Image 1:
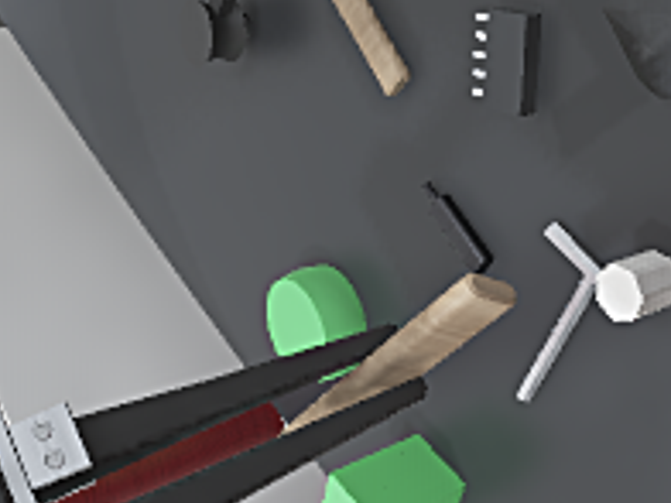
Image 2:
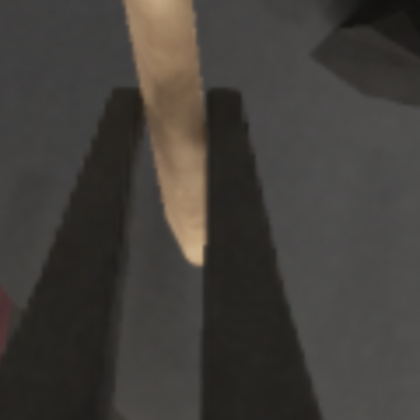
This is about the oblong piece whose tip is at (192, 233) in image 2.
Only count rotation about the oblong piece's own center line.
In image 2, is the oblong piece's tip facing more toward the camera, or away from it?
Away
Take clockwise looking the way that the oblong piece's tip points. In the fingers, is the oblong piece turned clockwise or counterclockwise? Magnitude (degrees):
Counterclockwise, 24°
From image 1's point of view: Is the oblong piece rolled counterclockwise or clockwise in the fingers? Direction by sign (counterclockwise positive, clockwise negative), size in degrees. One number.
-24
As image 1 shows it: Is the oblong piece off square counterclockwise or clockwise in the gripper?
Clockwise
